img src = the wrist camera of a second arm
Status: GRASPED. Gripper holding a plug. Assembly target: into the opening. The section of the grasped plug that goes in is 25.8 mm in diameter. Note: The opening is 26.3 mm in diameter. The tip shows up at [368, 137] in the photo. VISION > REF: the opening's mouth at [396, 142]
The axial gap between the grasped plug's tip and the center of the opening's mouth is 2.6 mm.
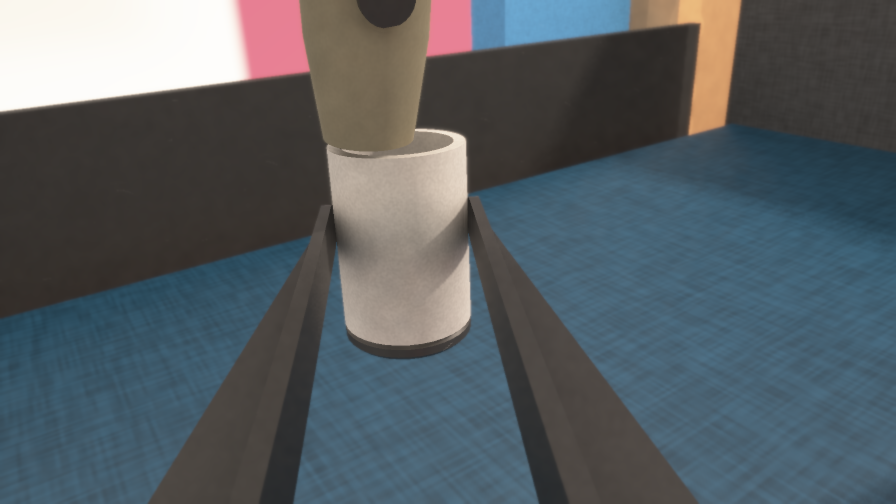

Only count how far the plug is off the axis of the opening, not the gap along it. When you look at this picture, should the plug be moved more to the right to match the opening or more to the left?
right
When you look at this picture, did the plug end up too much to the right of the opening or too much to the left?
left
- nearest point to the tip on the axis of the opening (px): [395, 131]
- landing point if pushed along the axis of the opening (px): [369, 148]
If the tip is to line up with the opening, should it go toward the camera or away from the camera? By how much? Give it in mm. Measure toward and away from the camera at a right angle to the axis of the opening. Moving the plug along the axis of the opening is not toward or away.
away, 5.2 mm
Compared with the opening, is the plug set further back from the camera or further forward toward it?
Further forward
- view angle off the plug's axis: 73°
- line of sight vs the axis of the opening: 78°
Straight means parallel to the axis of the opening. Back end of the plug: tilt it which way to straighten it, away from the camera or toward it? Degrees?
Away from the camera, 6°
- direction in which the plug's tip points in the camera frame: [-0.03, 0.89, 0.45]
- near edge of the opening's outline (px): [398, 155]
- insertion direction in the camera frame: [0.04, 0.93, 0.36]
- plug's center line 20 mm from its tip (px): [366, 43]
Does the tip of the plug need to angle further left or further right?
Further right
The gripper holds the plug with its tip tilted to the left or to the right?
The tip is tilted to the left.
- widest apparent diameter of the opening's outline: 115 px
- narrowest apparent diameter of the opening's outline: 24 px
